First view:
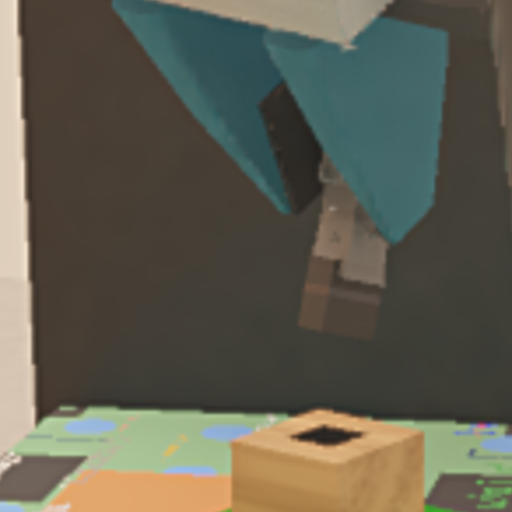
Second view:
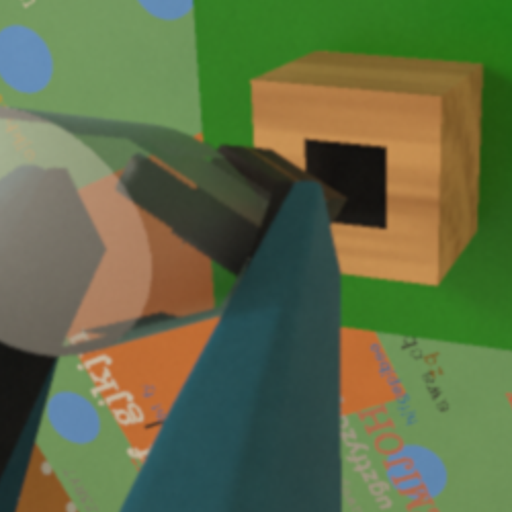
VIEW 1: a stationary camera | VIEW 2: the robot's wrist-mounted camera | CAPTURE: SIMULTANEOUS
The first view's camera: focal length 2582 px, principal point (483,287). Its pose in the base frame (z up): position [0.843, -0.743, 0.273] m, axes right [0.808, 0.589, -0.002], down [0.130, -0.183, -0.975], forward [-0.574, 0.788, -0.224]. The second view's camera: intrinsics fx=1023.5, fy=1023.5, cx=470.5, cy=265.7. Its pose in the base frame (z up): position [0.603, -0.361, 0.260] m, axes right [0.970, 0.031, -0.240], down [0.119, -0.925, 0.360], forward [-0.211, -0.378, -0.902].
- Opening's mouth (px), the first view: (327,435)
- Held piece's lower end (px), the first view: (334,333)
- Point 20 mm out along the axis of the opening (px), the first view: (325,327)
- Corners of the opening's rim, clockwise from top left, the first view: (284,437), (323,424), (370,433), (331,448)
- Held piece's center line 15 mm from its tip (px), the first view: (350,250)
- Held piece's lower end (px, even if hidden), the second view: (287,213)
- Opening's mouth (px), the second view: (345,184)
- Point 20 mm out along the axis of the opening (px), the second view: (281,237)
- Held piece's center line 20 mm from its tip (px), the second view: (203,218)
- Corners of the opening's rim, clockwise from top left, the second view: (304,138), (387,146), (387,229), (306,220)
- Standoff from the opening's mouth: 18.4 mm
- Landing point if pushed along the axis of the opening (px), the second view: (346,167)
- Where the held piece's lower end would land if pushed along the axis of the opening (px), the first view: (336,433)
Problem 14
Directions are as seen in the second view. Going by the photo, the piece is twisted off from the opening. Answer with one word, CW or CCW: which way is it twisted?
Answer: CW
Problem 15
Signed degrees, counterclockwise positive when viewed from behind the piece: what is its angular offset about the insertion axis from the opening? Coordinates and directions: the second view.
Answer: -26
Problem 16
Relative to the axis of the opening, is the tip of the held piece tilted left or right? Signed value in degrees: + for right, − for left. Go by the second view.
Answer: -2
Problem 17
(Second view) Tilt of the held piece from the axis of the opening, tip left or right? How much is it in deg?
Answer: 2 deg left
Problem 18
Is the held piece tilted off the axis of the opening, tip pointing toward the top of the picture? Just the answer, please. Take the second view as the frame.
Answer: No
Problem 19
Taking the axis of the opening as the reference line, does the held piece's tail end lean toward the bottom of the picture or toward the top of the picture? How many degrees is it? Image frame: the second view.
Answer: 17 deg up
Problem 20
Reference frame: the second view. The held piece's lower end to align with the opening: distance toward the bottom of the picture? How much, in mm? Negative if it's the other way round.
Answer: 2.3
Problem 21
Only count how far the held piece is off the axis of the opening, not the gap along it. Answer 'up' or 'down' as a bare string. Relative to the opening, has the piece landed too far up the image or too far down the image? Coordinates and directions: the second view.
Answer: up
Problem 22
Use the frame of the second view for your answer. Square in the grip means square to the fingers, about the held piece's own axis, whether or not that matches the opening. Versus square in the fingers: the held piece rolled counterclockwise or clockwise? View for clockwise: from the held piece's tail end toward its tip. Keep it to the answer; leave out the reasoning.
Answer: Clockwise
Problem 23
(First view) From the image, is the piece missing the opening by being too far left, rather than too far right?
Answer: No
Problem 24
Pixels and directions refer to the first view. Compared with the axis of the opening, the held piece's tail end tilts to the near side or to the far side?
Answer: Far side
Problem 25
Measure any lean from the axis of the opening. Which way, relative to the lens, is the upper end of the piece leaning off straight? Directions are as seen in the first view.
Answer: Away from the lens
